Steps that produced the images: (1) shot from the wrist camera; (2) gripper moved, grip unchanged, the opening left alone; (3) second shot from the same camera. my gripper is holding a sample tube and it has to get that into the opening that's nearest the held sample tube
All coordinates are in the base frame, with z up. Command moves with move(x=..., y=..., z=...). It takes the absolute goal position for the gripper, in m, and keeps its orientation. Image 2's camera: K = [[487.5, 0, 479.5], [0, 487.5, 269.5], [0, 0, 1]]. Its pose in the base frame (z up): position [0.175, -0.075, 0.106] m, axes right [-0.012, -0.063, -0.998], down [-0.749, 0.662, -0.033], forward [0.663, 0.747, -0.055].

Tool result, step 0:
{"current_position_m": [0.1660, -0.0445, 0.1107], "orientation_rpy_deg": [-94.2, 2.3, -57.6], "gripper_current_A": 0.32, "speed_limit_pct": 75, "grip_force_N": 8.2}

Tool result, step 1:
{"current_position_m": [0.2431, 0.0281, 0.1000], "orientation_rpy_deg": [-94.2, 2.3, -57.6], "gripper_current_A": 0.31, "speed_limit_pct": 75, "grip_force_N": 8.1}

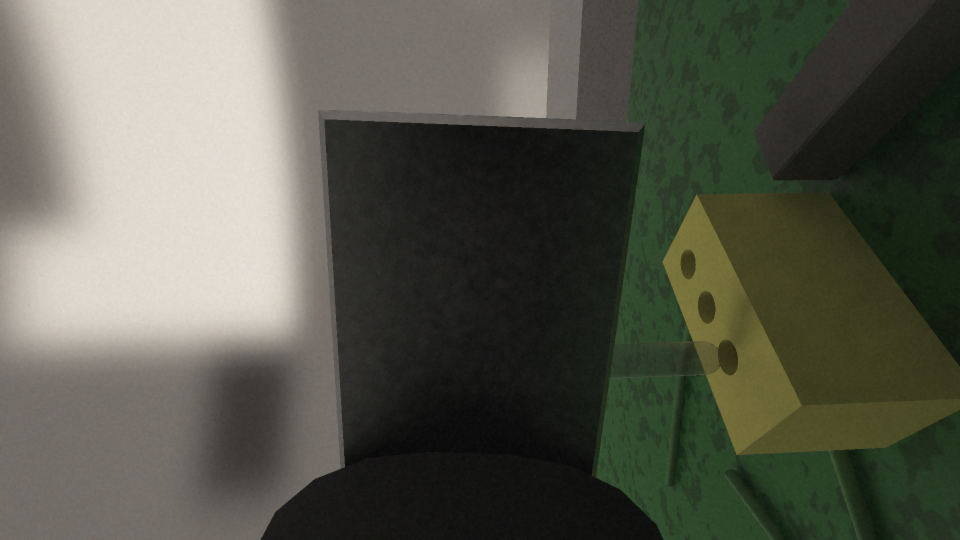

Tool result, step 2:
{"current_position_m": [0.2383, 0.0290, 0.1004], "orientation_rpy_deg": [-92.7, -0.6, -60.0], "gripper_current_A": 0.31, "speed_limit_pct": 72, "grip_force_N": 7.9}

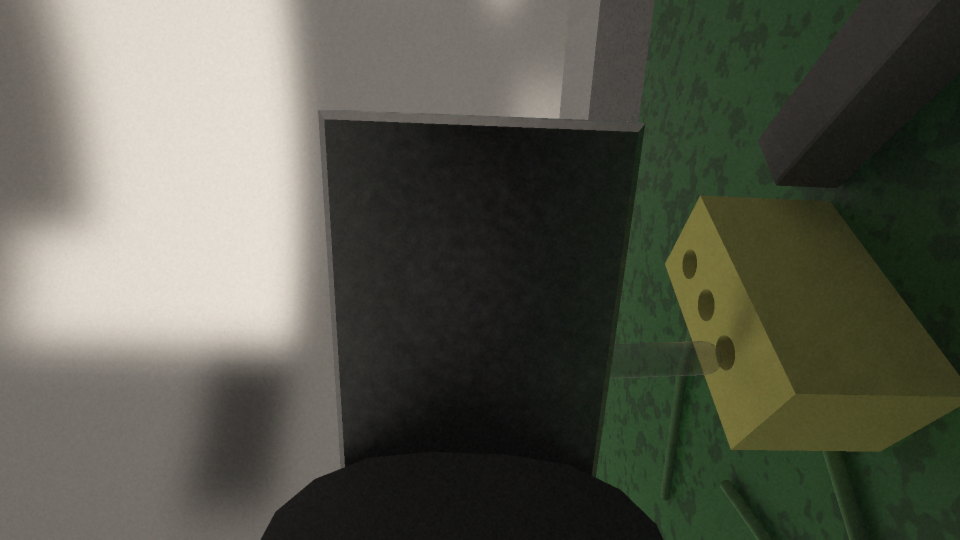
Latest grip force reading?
7.9 N
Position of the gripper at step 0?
[0.1660, -0.0445, 0.1107]
